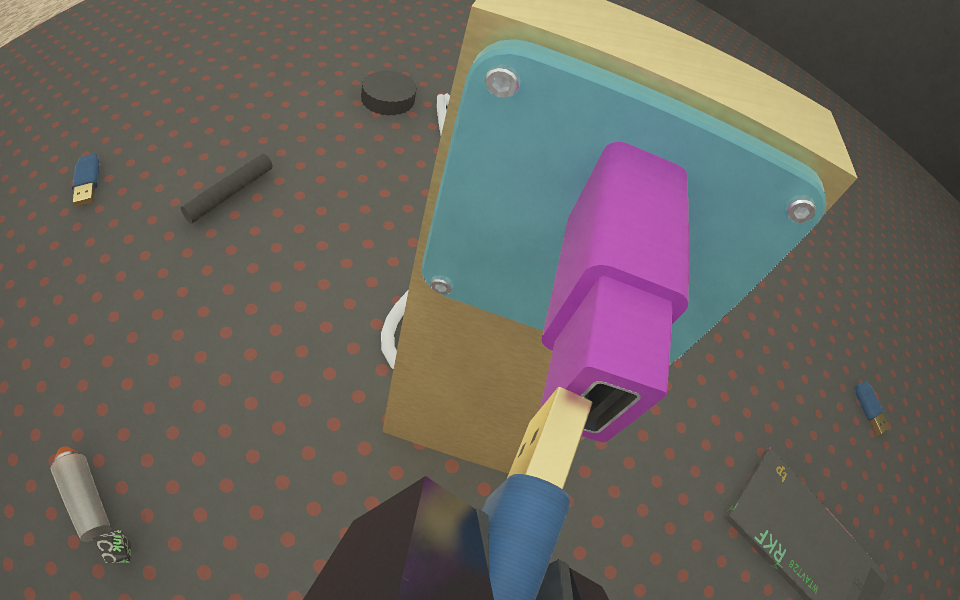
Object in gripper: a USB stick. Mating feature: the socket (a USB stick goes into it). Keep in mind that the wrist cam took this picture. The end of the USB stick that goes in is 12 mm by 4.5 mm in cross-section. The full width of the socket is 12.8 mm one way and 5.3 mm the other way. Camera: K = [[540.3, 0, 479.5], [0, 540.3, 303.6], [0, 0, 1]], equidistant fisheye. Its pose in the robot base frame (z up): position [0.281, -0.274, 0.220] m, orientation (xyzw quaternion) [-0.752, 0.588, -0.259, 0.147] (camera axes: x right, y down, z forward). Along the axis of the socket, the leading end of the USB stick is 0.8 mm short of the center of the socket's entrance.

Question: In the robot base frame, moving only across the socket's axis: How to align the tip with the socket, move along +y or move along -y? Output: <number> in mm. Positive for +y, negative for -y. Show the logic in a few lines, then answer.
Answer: Move right ≈ 4.5 mm, along [-0.08, -0.95, 0.30]
Move farther from the camera ≈ -0.7 mm, along [-0.02, -0.30, -0.95]
y: 4.5 × -0.95 + -0.7 × -0.3 = -4.1 mm
So: -4.1
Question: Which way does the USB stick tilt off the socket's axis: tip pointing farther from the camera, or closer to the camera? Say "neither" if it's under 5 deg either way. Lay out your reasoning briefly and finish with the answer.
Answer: Tip at [559, 411]
20 mm back along its center line: [502, 560]
If it were straight, that would be at [524, 568]
The difference has a component of 1.3 px closer to the camera
At about 1.44 px/mm, that's 1.3 / 1.44 = 0.9 mm
Its tail end leans asin(0.9 / 20) = 3° that way, so its tip points farther from the camera
So: neither
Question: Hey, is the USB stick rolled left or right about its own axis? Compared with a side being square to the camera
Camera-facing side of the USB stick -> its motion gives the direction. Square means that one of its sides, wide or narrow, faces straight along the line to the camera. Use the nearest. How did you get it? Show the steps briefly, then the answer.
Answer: Across its tip, its midline runs from [543, 404] to [575, 419]
Square to the camera, that would run from [542, 405] to [576, 417]
So it's rolled about 11° right
So: Right
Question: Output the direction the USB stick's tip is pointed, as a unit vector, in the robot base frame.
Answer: [0.98, -0.21, 0.00]
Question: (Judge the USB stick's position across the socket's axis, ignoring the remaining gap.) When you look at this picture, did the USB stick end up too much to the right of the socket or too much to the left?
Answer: left
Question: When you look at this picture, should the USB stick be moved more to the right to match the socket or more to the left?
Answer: right
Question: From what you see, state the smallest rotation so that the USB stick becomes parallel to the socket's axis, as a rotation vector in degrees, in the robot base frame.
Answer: [0, 0, 8]
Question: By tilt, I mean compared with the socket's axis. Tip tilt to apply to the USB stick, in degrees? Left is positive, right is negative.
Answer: +7°
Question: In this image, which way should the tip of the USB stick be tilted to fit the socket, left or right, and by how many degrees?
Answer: Left, 7 degrees
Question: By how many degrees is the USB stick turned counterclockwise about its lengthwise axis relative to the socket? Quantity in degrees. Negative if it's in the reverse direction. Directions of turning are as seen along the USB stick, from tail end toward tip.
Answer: 1
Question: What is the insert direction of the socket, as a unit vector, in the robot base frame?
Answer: [1.00, -0.08, 0.00]
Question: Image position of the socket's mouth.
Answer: [596, 409]
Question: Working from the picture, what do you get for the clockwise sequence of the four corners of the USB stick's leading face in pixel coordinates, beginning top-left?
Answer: [559, 384], [593, 400], [559, 434], [529, 421]
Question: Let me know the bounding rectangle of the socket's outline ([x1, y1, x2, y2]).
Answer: [559, 382, 639, 432]
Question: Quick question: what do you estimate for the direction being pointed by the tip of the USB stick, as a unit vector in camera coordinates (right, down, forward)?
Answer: [0.37, -0.73, 0.57]
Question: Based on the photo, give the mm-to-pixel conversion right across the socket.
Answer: 8.0
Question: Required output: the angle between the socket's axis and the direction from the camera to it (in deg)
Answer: 63
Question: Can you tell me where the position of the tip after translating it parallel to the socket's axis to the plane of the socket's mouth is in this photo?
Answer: [560, 405]
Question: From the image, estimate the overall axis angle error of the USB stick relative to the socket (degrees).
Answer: 8
